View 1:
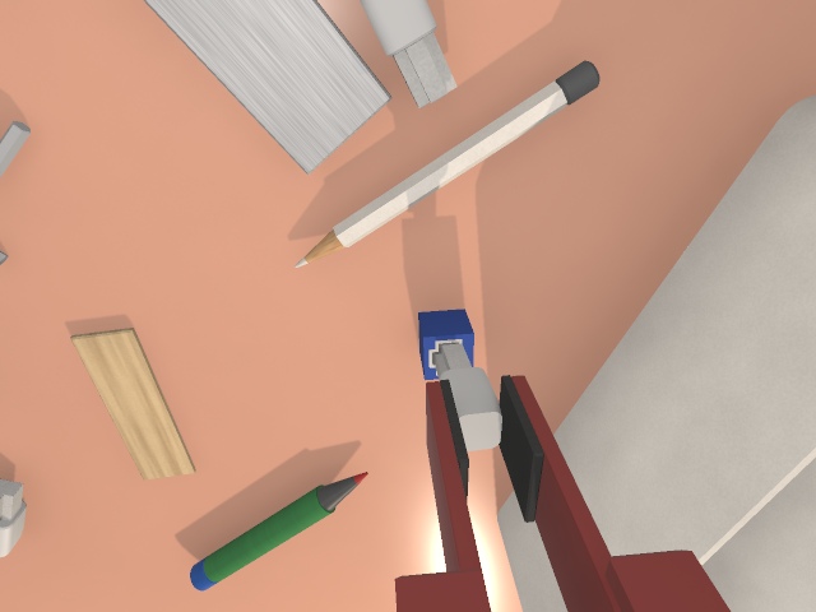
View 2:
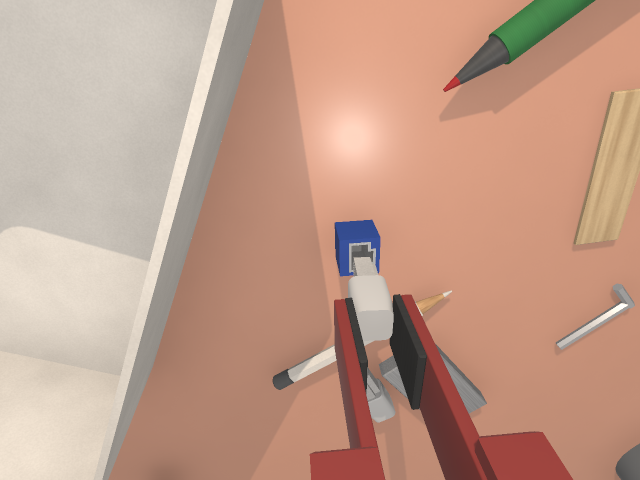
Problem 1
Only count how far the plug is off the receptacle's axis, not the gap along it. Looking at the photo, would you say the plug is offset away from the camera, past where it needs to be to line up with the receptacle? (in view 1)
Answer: No
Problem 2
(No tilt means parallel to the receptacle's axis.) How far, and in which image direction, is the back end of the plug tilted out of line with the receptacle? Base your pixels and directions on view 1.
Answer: 3° to the right
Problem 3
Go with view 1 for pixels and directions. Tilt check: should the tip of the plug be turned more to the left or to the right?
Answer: right
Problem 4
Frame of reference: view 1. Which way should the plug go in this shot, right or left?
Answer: It should go left.
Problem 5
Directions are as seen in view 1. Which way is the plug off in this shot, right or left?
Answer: It's off to the right.
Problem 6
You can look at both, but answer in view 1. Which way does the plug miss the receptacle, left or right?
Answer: right
